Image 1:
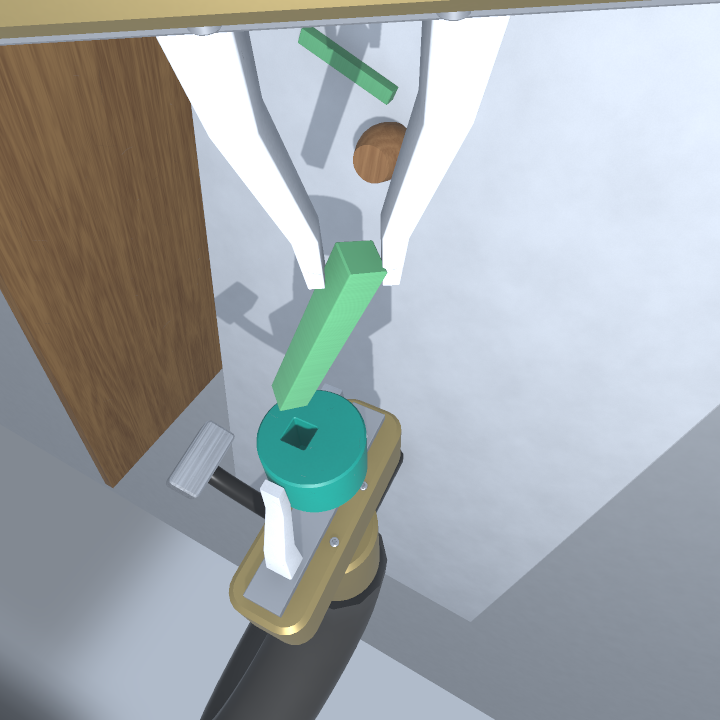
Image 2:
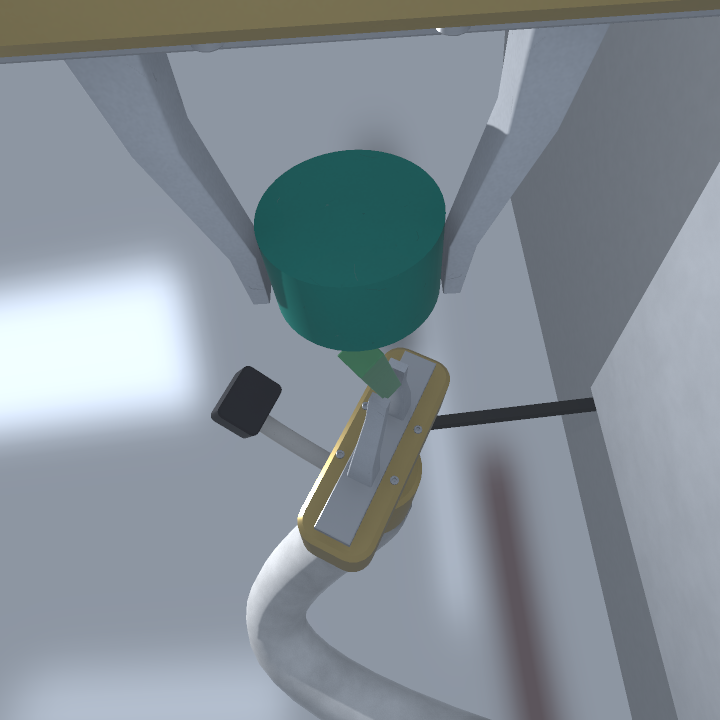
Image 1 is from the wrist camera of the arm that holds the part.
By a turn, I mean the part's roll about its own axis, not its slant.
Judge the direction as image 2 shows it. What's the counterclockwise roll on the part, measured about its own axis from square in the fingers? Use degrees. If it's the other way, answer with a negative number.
-20
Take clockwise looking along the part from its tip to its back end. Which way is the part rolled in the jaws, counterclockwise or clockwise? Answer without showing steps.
Clockwise
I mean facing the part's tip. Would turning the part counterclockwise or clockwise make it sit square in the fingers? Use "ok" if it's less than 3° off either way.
Counterclockwise
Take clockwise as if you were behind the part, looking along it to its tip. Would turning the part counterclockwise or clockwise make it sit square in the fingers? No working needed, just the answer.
Clockwise
